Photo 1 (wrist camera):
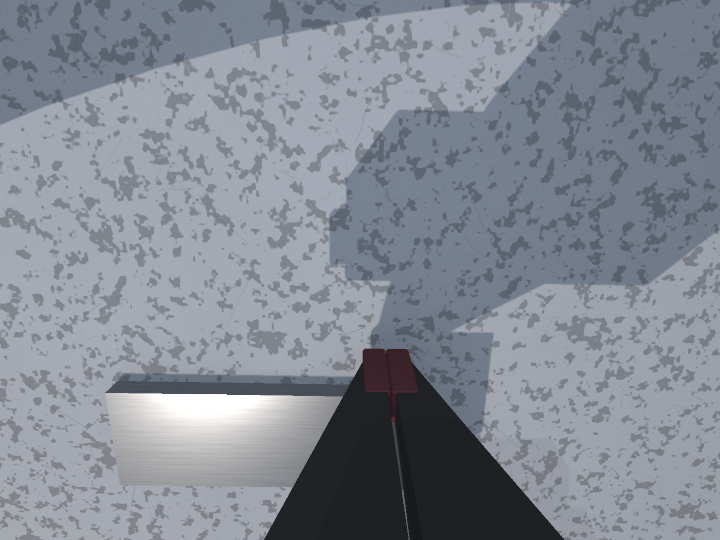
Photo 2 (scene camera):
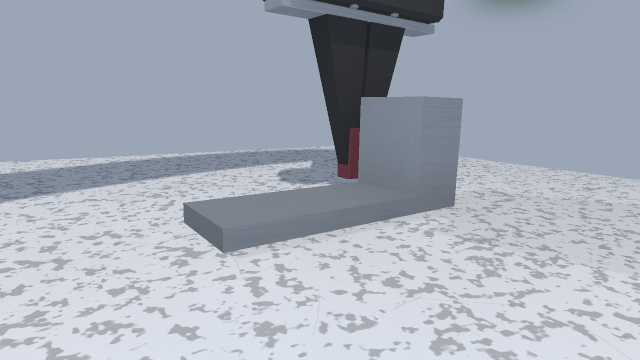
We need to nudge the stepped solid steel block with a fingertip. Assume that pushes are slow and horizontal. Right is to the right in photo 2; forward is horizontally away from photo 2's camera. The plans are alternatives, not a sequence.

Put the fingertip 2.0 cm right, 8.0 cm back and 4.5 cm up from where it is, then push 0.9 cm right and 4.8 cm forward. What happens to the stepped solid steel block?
It slides, and turns counterclockwise by about 25° (seen from above).

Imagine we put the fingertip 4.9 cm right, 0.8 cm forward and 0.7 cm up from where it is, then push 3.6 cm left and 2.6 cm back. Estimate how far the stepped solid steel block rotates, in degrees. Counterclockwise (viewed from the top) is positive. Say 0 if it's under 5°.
13

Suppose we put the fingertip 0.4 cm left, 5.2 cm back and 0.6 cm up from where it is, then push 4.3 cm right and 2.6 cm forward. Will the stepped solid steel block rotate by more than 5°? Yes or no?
No

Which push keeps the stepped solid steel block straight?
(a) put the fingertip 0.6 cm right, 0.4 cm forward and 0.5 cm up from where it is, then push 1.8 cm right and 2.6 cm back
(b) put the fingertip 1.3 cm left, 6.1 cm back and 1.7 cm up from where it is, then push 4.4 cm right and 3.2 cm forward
(b)

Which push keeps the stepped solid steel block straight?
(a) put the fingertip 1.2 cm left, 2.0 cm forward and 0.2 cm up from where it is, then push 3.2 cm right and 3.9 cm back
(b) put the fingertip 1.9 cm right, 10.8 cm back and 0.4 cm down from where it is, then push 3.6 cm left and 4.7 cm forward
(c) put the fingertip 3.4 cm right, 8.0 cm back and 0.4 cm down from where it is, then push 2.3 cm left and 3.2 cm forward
(c)

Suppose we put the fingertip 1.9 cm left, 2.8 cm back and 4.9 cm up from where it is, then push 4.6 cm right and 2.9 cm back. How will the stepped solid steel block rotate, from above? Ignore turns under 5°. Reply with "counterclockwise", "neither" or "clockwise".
neither

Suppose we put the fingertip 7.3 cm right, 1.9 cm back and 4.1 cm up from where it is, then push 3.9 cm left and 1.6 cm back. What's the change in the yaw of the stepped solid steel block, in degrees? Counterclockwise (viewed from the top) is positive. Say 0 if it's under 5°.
0

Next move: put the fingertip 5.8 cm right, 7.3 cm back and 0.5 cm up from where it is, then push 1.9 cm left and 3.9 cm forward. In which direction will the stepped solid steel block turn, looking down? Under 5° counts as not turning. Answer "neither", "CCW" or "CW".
CCW

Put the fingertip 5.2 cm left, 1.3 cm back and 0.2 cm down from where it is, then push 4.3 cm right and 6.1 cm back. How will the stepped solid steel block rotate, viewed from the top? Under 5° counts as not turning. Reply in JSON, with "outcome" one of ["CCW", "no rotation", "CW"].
{"outcome": "CCW"}
